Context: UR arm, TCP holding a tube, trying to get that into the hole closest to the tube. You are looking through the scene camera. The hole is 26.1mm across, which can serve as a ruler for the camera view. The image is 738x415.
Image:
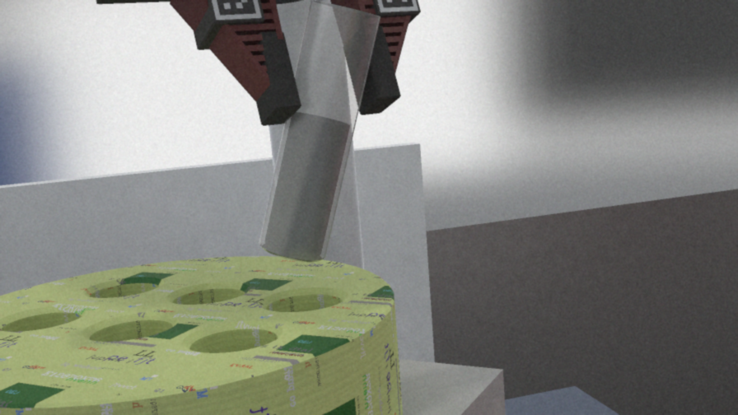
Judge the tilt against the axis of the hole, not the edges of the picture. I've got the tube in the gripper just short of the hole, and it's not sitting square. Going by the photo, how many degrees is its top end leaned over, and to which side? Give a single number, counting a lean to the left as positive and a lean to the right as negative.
-17°

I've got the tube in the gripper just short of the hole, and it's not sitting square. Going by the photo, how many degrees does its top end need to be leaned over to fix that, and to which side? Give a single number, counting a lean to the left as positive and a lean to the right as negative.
17°

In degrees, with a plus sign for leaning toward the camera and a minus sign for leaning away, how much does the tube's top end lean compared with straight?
+3°

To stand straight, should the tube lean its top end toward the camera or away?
away

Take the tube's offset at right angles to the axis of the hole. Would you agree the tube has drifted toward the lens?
No
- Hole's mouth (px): [303, 299]
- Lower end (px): [291, 252]
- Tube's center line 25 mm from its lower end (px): [307, 182]
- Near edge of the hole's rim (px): [304, 309]
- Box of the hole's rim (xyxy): [265, 288, 341, 310]
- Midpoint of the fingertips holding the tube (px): [332, 111]
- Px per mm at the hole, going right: 3.0
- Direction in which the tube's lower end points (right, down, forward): [-0.22, 0.96, 0.17]
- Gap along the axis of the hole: 0.0151 m
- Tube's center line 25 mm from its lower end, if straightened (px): [285, 180]
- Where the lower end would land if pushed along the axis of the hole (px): [295, 294]
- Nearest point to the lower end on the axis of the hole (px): [299, 255]
